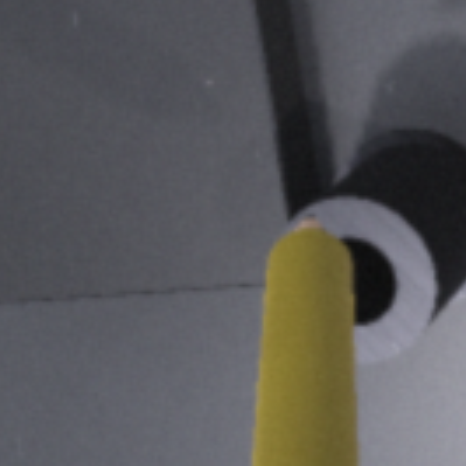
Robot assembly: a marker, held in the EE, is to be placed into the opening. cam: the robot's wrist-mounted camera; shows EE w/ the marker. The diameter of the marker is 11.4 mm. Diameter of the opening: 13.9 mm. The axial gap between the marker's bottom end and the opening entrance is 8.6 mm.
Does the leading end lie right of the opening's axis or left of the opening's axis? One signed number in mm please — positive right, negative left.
-3.7
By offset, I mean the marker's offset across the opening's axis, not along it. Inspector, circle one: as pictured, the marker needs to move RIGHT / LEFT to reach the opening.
Right
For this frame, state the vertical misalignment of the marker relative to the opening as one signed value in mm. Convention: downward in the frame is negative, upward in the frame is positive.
+12.0 mm
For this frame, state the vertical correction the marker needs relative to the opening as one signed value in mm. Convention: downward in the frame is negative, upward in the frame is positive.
-12.0 mm
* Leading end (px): (310, 217)
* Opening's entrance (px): (352, 281)
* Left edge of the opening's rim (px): (308, 276)
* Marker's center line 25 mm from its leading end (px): (309, 274)
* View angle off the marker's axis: 17°
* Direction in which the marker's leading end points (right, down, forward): [0.02, -0.44, 0.90]
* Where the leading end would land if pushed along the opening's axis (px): (329, 201)
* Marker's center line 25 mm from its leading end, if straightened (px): (249, 270)
